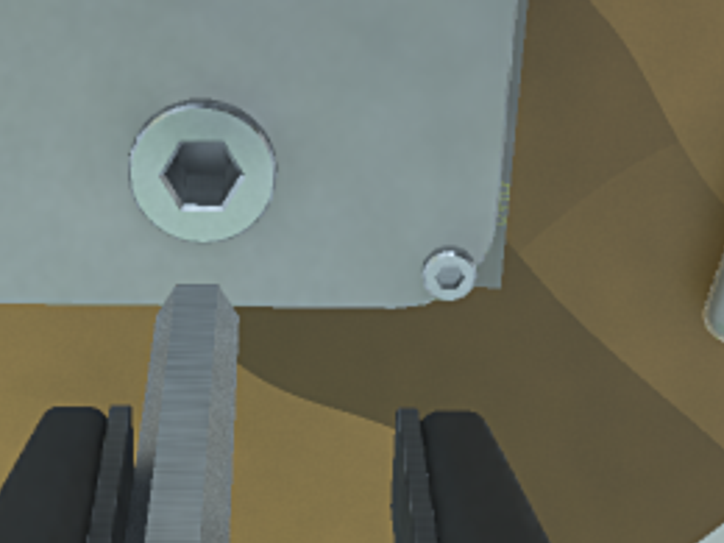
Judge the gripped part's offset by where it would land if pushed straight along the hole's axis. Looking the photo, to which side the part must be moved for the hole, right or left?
Left
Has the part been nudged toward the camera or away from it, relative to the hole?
Away from it
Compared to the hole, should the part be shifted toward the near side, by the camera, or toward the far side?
Toward the near side, 4.8 mm.
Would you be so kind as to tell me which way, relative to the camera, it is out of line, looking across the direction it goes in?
Away from the camera
